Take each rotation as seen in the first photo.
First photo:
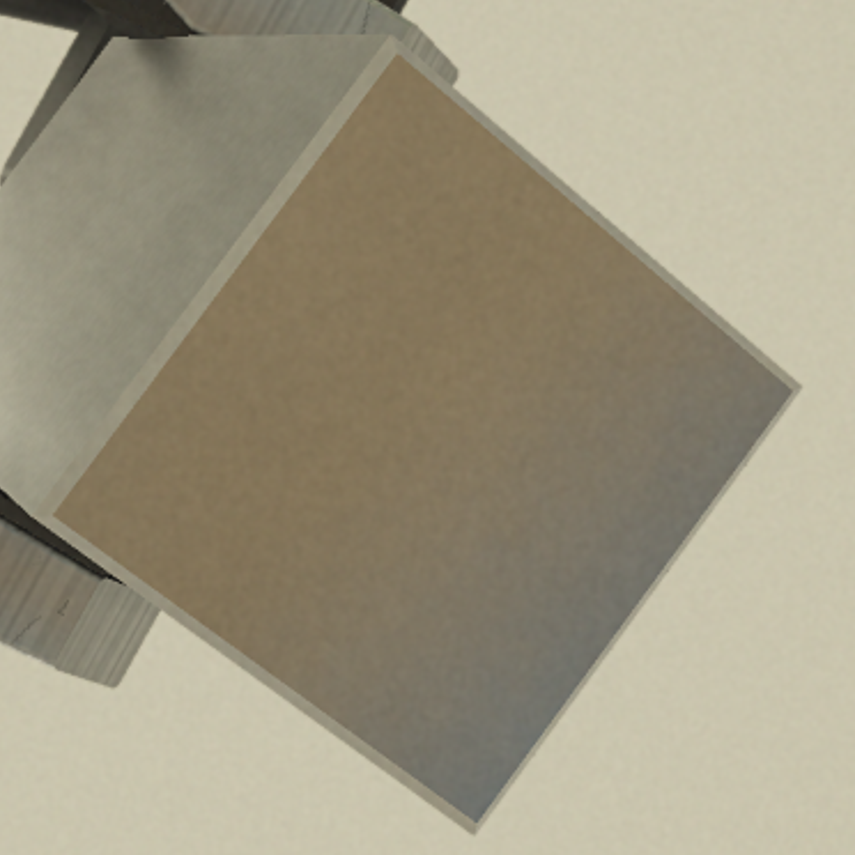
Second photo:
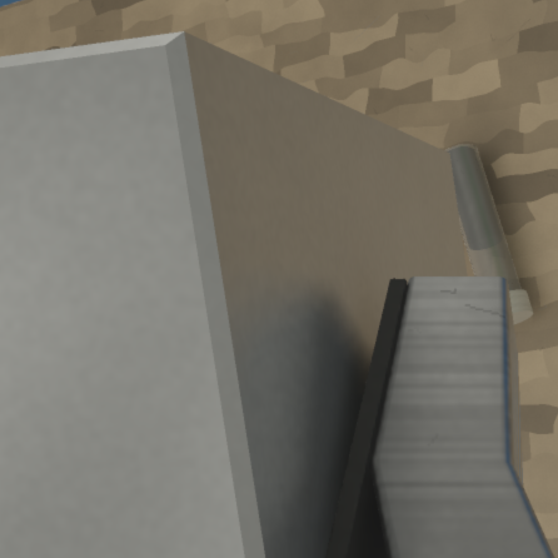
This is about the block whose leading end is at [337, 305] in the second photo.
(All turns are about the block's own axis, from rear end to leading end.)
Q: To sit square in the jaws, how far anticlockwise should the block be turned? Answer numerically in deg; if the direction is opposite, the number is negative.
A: 8
